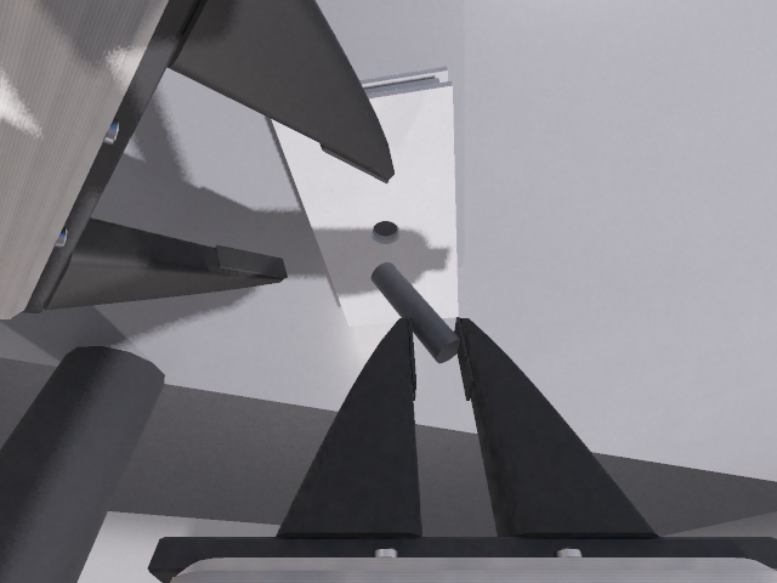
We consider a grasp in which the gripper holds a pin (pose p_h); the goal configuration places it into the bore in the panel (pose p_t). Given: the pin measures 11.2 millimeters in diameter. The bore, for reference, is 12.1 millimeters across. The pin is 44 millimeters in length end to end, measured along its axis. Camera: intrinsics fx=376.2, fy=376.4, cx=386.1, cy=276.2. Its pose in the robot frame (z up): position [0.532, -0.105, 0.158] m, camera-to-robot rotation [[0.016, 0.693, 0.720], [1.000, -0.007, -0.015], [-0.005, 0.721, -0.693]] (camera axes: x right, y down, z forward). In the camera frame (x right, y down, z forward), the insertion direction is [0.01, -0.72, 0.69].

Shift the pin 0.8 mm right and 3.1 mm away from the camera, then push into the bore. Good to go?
No. Tilt the pin's rear end 32 degrees left, pivoting on its leading end. Then make that move, and slide it straight in.
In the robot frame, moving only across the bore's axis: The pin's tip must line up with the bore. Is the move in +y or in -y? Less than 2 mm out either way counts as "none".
none
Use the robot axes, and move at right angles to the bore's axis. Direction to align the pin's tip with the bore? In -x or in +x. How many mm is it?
+x, 3.1 mm
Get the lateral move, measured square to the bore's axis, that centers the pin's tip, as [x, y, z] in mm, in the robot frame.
[3.1, 0.7, 0.0]
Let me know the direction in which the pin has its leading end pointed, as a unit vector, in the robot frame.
[0.00, -0.52, -0.85]
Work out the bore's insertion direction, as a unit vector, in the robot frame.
[0.00, 0.00, -1.00]
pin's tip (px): (383, 273)
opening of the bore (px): (385, 232)
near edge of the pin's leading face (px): (383, 263)
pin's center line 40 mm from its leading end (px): (442, 342)
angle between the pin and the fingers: 32 degrees
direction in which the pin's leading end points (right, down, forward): [-0.52, -0.61, 0.60]
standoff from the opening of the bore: 29.8 mm
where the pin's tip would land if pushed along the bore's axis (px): (383, 227)
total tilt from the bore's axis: 32 degrees
